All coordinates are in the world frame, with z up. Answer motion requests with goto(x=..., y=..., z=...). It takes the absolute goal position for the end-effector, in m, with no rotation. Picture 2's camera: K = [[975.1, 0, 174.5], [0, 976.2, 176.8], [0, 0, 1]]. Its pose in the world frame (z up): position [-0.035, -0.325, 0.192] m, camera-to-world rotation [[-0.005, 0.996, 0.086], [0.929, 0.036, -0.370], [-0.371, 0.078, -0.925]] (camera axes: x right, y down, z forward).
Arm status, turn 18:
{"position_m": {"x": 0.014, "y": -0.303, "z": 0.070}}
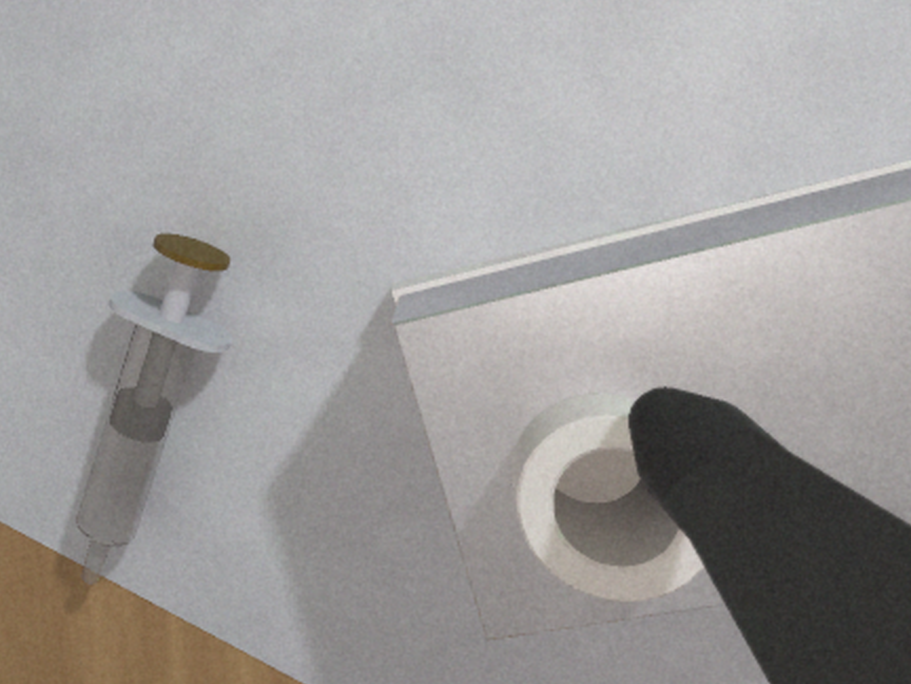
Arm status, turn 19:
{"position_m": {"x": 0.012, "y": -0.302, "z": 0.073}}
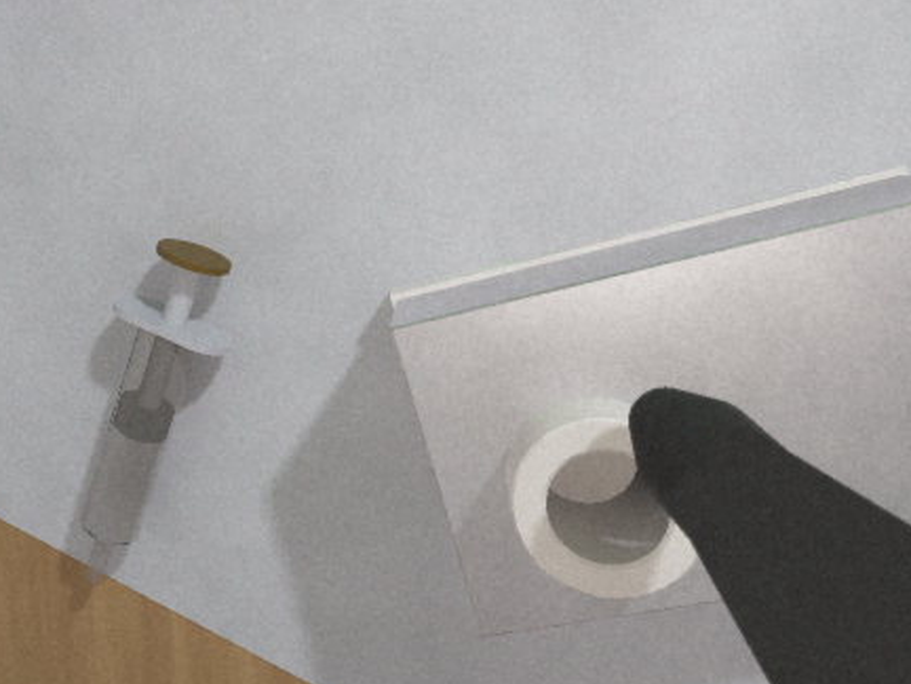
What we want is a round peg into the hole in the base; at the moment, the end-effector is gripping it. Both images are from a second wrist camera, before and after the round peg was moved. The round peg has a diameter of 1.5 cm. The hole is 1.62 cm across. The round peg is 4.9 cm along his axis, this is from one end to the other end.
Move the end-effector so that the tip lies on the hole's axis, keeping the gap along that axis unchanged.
goto(x=0.027, y=-0.307, z=0.074)
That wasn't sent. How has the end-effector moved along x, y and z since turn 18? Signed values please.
{"x": -0.002, "y": 0.001, "z": 0.003}
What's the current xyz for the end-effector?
{"x": 0.012, "y": -0.302, "z": 0.073}
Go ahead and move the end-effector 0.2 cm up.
goto(x=0.012, y=-0.302, z=0.075)
